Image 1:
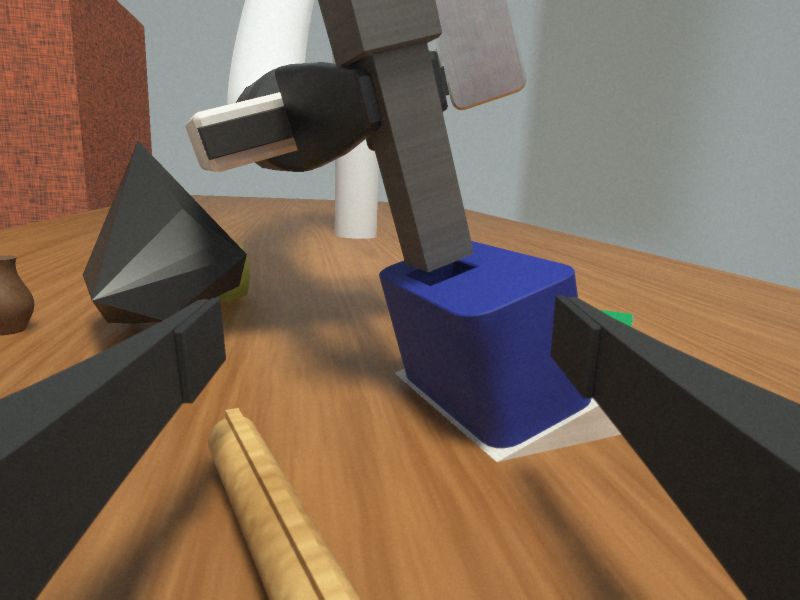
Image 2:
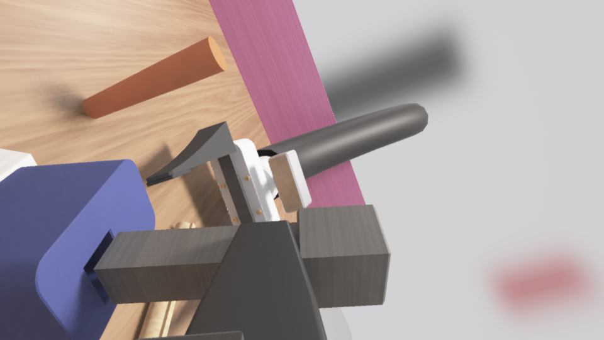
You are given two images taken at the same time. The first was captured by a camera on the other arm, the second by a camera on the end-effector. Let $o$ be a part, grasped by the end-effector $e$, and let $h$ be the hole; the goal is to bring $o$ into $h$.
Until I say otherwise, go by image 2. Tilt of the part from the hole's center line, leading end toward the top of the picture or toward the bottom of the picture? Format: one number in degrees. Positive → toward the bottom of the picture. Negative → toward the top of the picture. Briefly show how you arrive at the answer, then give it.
Leading end at (115, 267)
50 mm back along its center line: (248, 260)
If it were straight, that would be at (248, 257)
The difference has a component of 2.9 px toward the bottom of the picture
At about 2.73 px/mm, that's 2.9 / 2.73 = 1.1 mm
Its back end leans asin(1.1 / 50) = 1° that way, so its leading end points toward the top of the picture
Final answer: -1

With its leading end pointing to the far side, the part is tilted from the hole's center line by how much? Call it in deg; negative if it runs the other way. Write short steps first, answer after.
If it were straight, the part would be seen about 61° from end-on
It's seen about 60° from end-on
Its back end leans 61 - 60 = 1° to the near side, so its leading end points to the far side
Final answer: 1
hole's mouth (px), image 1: (441, 270)
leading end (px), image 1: (438, 258)
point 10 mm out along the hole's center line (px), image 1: (435, 244)
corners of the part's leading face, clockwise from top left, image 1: (405, 263), (447, 246), (474, 253), (428, 272)
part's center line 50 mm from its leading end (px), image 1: (403, 115)
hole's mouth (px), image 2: (108, 266)
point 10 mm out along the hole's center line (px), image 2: (134, 264)
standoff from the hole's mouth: 3.9 mm
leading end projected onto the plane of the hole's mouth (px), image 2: (105, 268)
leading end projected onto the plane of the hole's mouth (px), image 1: (441, 268)

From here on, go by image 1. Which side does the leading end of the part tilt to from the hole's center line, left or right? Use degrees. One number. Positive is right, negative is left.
1
